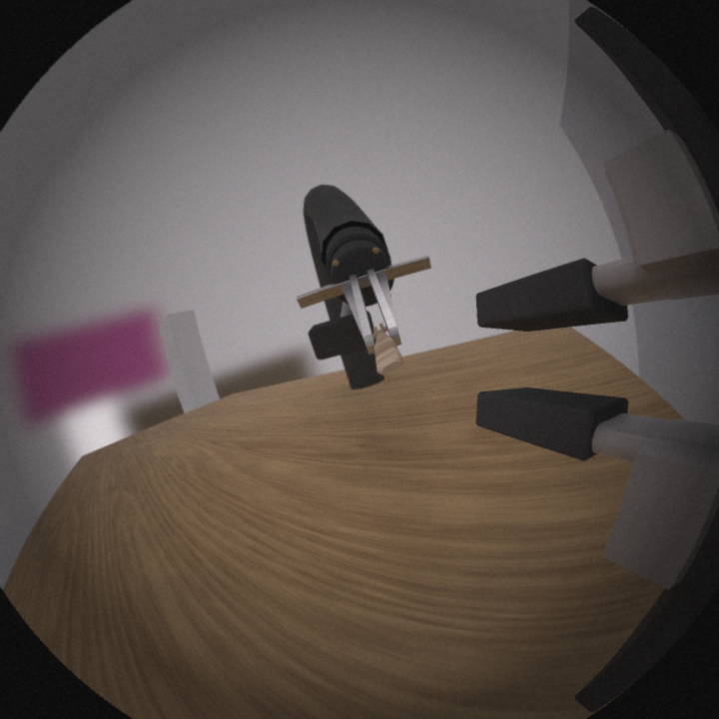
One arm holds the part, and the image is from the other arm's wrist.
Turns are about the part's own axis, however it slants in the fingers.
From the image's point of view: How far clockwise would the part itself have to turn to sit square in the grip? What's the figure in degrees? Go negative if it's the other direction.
15
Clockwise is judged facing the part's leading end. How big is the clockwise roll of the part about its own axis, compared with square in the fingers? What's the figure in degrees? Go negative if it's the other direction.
-15
